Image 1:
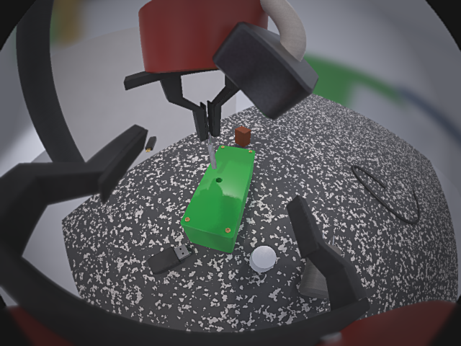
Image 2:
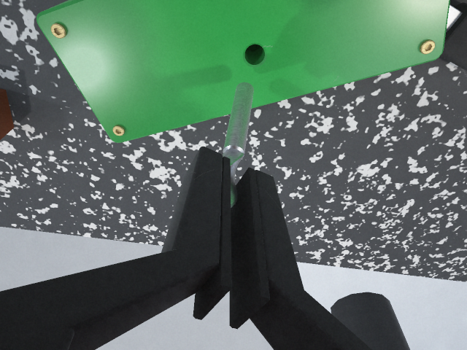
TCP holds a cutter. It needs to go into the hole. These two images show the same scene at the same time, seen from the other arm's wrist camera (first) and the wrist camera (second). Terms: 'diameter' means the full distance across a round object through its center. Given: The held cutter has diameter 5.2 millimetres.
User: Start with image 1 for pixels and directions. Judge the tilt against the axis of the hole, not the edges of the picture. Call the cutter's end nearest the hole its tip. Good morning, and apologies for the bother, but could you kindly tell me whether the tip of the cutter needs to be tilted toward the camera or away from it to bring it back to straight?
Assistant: Away
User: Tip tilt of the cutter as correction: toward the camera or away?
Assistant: As correction, the tip should be tilted 14° away from the camera.
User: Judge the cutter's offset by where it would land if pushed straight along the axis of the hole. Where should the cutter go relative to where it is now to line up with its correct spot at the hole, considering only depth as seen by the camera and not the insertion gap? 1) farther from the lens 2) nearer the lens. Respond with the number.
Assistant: 2
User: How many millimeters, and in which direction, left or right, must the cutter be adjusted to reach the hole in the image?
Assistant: 3.2 mm, right
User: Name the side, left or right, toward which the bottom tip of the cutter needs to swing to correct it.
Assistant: left
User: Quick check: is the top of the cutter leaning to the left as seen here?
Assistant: Yes.
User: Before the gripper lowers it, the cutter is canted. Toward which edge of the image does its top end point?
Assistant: Left
